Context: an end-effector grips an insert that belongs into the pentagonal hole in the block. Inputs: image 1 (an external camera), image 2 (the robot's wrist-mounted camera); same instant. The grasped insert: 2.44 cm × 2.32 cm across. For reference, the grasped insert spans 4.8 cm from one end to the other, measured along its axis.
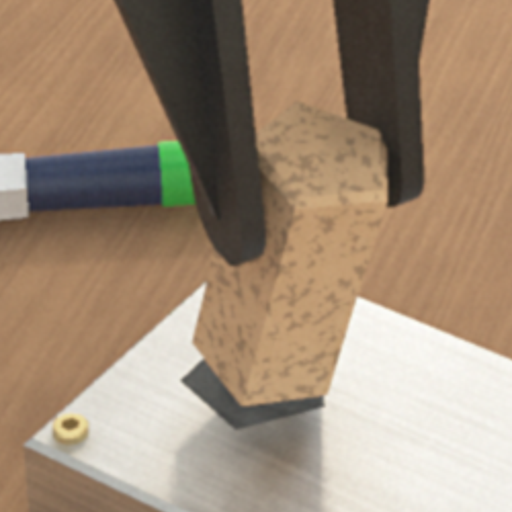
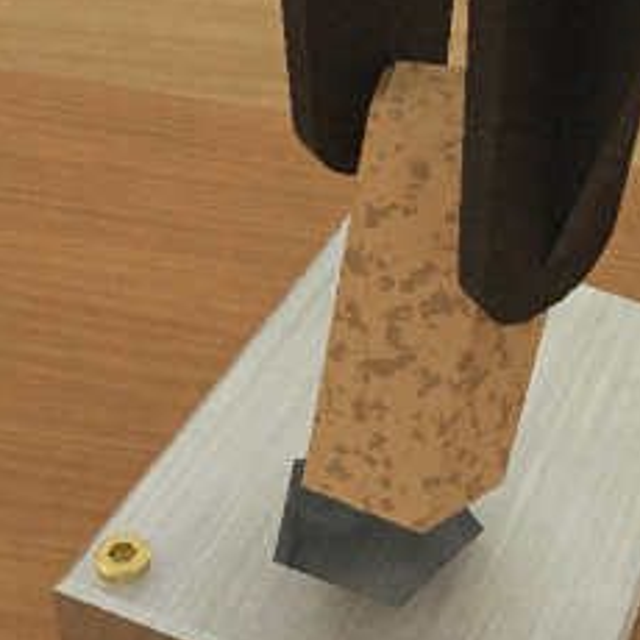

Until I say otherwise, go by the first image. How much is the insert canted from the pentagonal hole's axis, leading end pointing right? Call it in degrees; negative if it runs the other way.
-11

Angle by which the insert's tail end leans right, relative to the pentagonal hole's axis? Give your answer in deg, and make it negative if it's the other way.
+11

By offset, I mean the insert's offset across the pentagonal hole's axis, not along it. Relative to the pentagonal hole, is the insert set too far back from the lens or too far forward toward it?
Too far forward toward the lens, 2 mm.

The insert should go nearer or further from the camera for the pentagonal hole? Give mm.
Further, 2 mm.

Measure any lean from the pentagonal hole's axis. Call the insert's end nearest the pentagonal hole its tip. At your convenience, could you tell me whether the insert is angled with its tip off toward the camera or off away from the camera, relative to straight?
Away

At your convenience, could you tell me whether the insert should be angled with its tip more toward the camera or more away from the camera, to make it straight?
Toward

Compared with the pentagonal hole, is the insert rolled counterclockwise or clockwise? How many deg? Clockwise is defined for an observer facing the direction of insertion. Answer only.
2° clockwise

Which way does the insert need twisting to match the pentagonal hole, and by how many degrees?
Counterclockwise, 2°

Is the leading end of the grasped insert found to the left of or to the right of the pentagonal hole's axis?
right
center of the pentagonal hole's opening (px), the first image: (258, 377)
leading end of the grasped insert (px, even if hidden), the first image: (265, 357)
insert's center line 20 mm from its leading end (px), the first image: (288, 275)
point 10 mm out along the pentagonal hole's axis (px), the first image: (258, 331)
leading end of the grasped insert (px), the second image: (396, 471)
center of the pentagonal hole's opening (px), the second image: (374, 517)
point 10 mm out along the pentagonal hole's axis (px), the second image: (379, 462)
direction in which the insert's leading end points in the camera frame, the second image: [-0.22, 0.88, 0.42]
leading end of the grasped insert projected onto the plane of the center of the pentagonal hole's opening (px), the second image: (392, 507)
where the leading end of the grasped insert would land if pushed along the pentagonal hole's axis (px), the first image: (266, 387)

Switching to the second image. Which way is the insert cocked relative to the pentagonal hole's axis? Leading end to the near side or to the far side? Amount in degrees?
13° to the near side

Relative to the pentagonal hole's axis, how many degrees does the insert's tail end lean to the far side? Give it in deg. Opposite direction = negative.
+13
